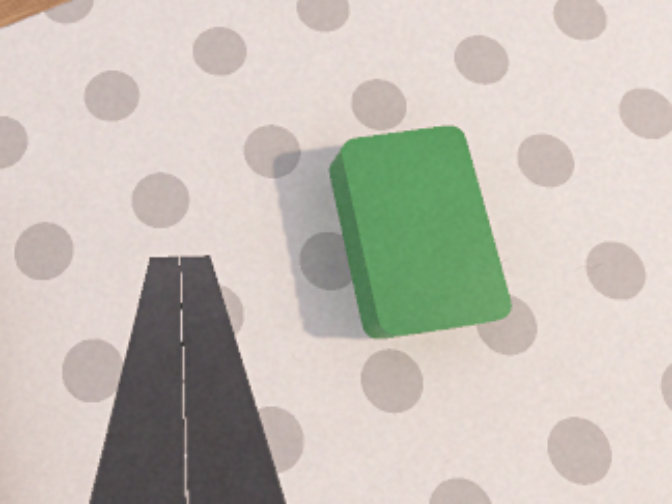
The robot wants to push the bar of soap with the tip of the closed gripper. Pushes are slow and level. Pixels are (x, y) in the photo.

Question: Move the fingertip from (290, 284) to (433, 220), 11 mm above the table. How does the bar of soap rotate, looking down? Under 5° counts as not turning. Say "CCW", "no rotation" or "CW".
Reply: no rotation
